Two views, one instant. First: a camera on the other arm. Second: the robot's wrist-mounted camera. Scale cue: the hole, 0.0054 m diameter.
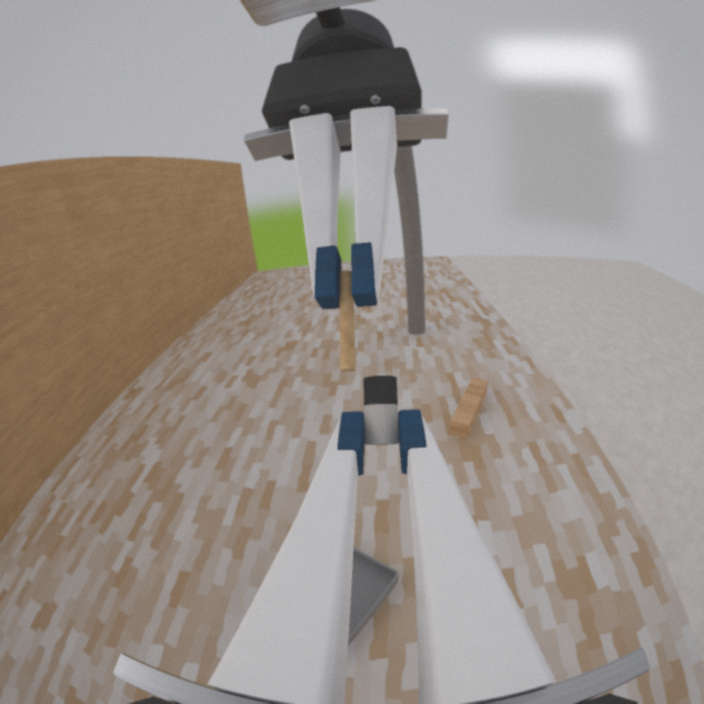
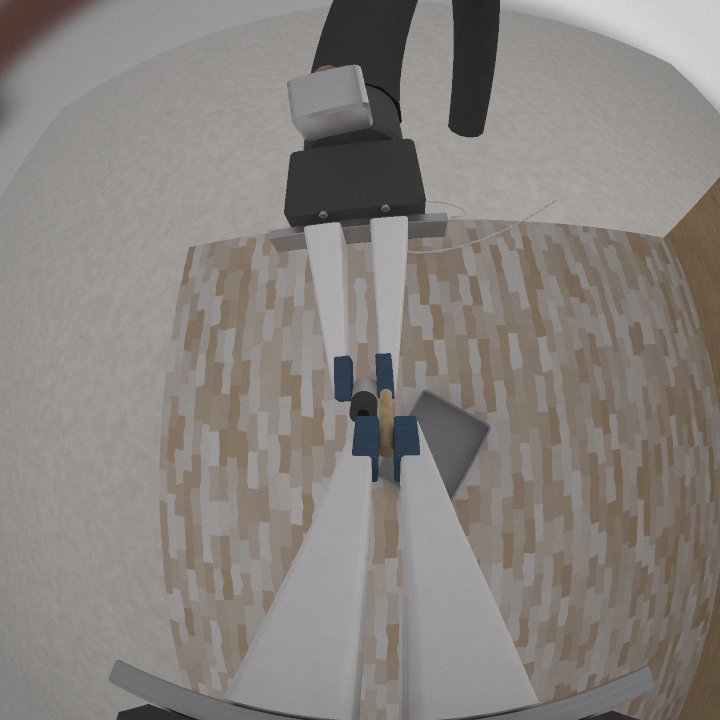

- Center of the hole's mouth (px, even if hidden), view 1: (380, 378)
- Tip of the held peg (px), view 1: (347, 370)
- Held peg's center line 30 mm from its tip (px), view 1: (346, 288)
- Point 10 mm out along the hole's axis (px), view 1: (379, 351)
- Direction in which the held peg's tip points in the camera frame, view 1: [0.02, 0.97, -0.25]
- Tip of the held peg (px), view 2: (385, 394)
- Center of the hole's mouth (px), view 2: (363, 414)
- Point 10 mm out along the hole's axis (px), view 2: (361, 428)
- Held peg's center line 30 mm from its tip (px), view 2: (386, 439)
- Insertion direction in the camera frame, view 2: [0.06, -0.44, 0.90]
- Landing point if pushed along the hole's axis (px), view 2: (385, 392)
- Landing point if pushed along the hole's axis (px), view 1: (347, 374)

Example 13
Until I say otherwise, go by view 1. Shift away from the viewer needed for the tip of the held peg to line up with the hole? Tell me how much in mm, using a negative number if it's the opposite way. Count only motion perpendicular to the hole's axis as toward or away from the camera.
10

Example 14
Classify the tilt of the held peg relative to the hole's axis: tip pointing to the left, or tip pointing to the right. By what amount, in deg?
0.0°

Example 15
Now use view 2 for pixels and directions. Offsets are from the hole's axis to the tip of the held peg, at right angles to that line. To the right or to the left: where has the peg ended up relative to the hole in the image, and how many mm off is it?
To the right, 9 mm

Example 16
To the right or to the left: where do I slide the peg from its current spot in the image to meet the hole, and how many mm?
To the left, 9 mm
